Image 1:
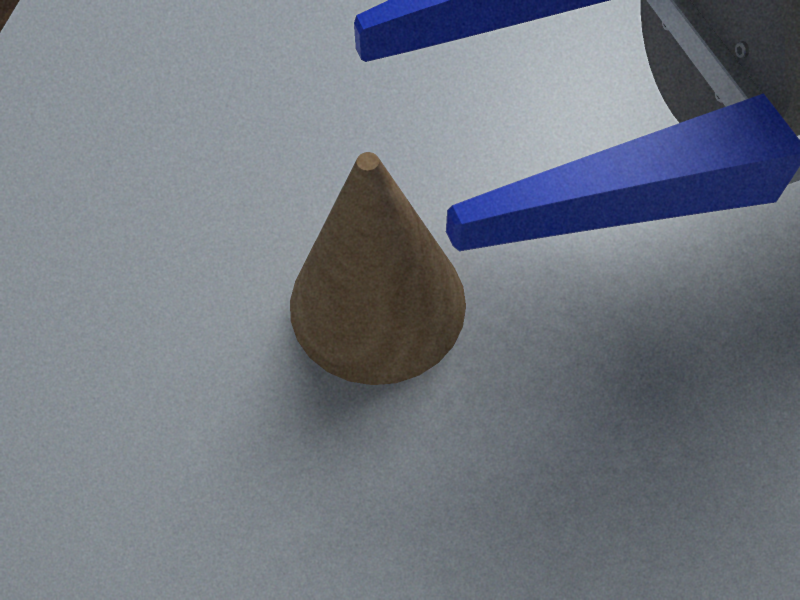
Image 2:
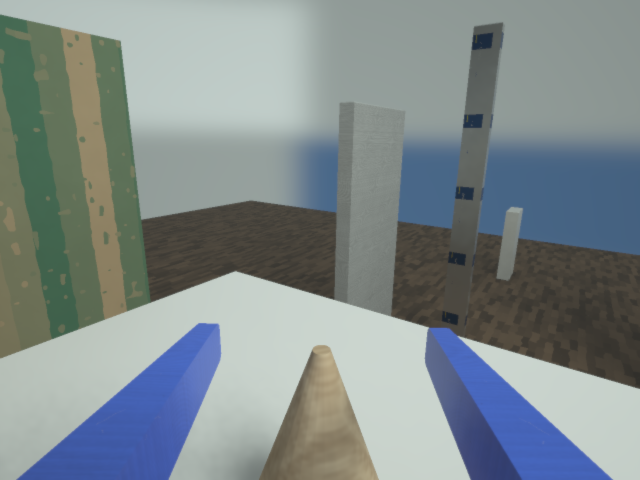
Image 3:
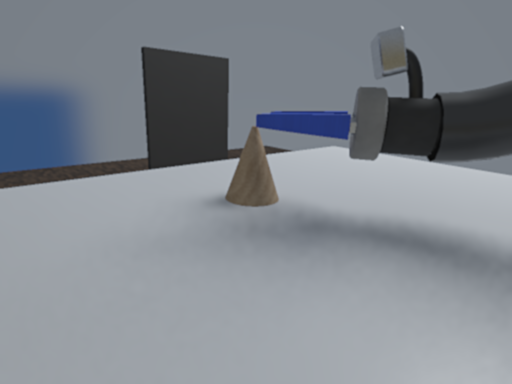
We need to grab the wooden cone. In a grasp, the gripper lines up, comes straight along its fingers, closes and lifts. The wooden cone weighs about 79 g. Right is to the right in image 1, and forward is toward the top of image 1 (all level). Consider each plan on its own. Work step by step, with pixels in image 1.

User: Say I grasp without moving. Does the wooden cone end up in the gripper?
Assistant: Open fingertips: (360, 47) and (446, 221)
Their height above the table: 102 mm
Way in: clear.
Between the pads: nothing. They close 25 mm to the side of it.
Answer: No

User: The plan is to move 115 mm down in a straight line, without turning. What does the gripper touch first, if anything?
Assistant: Path of the gripper's tip: (400, 128) to (403, 309)
Height above the table: 102 mm to -13 mm
After 63 mm, the body of the gripper hits the table at (686, 197).
Answer: The table
